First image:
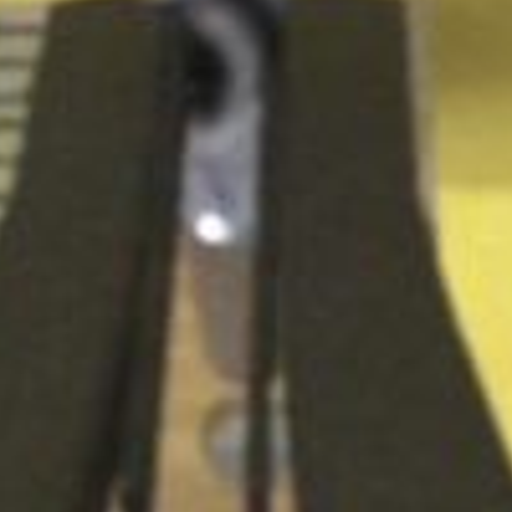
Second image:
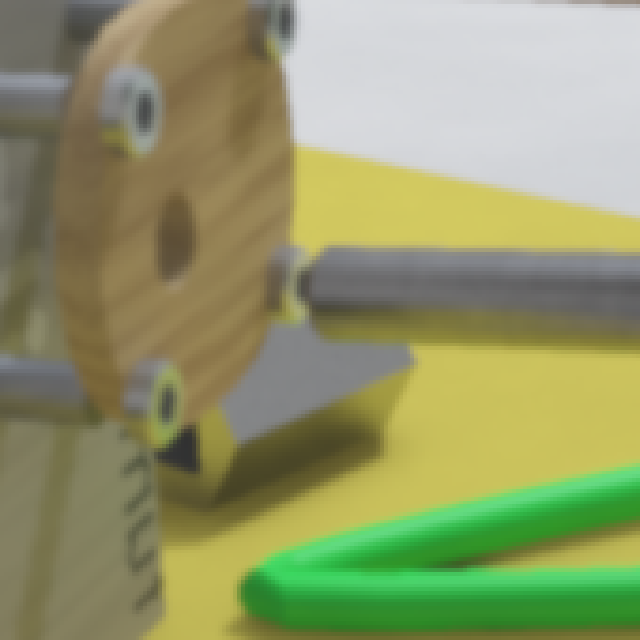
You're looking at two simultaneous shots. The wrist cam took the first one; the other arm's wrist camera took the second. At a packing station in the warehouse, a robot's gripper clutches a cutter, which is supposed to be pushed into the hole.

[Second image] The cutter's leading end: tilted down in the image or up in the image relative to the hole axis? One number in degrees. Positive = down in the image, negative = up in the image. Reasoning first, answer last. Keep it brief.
Leading end at [319, 292]
20 mm back along its center line: [576, 301]
If it were straight, that would be at [577, 313]
The difference has a component of 12.1 px up in the image
At about 13.6 px/mm, that's 12.1 / 13.6 = 0.9 mm
Its back end leans asin(0.9 / 20) = 3° that way, so its leading end points down in the image
=> 3
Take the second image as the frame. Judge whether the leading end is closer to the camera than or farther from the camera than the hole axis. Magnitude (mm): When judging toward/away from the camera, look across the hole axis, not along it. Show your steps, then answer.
The second image: leading end at [319, 292], hole at [176, 241]
The first image: leading end at [250, 337], hole at [250, 437]
Let g be the gap along the axis, d the offset away from the second image's camera, and s the offset downward in the second image
s ≈ 3.2 mm
In the second image it looks 11.2 mm out along the axis: 0.92 g + 0.4 d = 11.2
In the first image it looks 0.7 mm across the axis (right is positive): -0.9 d + 0.44 s = 0.7
Solving: g = 11.8 mm, d = 0.8 mm
=> 0.8 mm farther
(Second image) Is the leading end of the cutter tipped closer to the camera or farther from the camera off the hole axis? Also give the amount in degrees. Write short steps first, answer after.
If it were straight, the cutter would be seen about 70° from end-on
It's seen about 69° from end-on
Its back end leans 70 - 69 = 1° closer to the camera, so its leading end points farther from the camera
=> 1° farther
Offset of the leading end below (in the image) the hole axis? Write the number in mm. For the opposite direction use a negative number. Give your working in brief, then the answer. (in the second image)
Leading end at [319, 292], hole at [176, 241]
Gap along the axis ≈ 11.9 mm
Pushed straight in, it lands at [177, 281]
Its miss has a component of 40.3 px down in the image
Scale that way ≈ 12.56 px/mm
Offset = 40.3 / 12.56 = 3.2 mm
=> 3.2
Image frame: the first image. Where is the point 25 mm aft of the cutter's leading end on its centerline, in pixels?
[237, 213]
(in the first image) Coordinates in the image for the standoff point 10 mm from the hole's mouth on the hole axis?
[246, 392]
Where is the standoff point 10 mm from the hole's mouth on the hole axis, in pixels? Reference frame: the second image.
[294, 249]
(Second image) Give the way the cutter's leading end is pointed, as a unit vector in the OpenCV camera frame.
[-0.85, 0.01, 0.53]
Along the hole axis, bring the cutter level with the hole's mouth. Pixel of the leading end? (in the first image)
[255, 393]
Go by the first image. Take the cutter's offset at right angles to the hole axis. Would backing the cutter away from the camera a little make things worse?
Yes
